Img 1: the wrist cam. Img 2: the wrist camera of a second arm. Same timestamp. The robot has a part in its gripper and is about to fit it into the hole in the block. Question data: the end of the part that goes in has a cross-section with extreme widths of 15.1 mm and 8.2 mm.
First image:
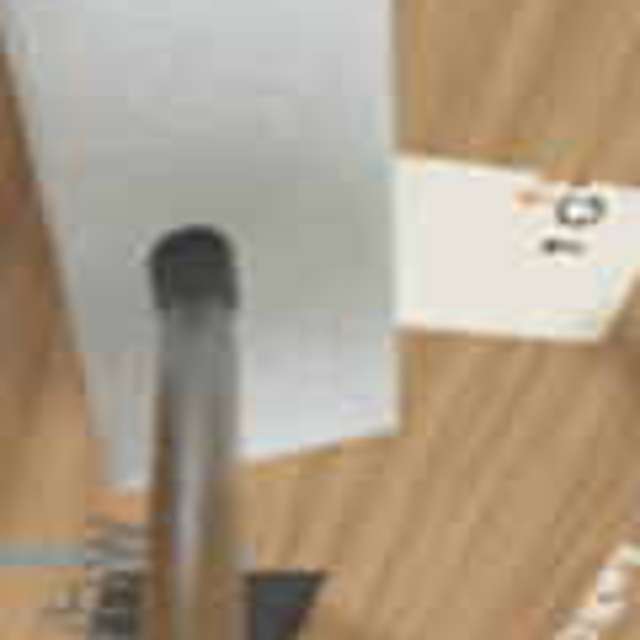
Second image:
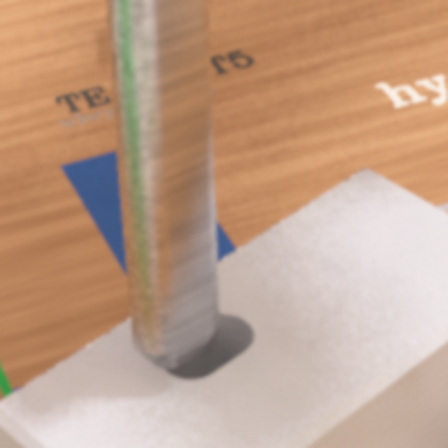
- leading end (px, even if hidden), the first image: (202,333)
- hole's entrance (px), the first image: (194,283)
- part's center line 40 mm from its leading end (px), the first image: (194,580)
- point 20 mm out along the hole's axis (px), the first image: (233,403)
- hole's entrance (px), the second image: (207,346)
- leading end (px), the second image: (177,355)
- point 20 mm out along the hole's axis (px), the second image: (209,244)
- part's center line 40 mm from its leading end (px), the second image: (162,93)
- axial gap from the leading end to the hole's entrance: 2.0 mm
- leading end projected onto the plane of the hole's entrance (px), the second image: (177,364)
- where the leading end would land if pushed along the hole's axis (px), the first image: (198,322)

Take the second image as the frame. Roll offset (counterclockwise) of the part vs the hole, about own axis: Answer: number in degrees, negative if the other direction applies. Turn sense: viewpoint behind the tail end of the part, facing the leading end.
2

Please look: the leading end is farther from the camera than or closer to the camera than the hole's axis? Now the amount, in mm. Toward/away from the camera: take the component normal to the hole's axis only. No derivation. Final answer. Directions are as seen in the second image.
closer, 4.0 mm

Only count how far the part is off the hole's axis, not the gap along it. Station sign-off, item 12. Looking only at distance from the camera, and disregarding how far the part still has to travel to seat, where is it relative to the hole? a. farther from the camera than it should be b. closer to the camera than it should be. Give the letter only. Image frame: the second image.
b

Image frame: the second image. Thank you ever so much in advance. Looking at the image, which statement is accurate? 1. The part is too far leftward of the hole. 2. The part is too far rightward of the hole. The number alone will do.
1

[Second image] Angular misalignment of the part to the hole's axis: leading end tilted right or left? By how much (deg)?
right, 3°

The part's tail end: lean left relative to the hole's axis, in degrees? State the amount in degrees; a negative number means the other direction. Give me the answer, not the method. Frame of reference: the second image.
3

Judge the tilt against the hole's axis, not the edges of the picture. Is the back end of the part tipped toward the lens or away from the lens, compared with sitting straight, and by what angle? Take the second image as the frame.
Away from the lens, 14°

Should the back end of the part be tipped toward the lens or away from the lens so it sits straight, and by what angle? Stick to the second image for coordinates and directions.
Toward the lens, 14°
